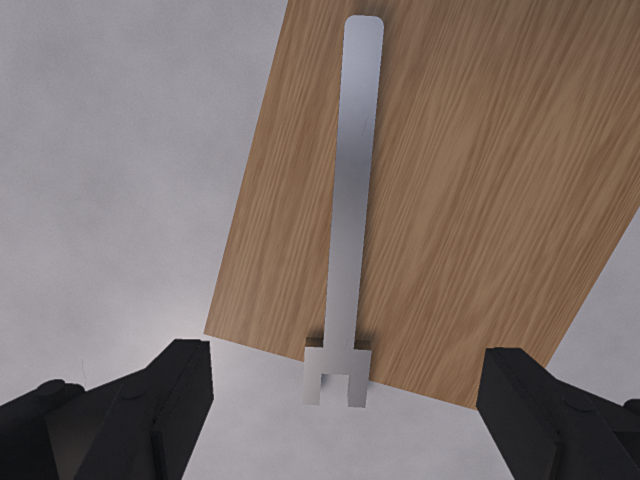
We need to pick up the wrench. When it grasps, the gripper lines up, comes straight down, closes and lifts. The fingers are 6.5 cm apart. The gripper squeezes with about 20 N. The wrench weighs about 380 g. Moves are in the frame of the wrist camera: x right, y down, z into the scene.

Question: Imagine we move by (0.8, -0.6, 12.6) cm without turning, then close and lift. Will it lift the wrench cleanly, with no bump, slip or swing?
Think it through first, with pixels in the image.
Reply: Open fingertips: (288, 284) and (401, 287)
Their height above the table: 0.7 cm
Way in: clear.
The fingers overlap it by 0.4 cm from their tips.
Width at the pads: 1.7 cm
Once gripped, the pads press on it head-on.
Weight: about 380 g
Center of mass: (345, 255), 1.7 cm horizontally from the middle of where it's gripped
The pads can hold that.
Answer: Yes.
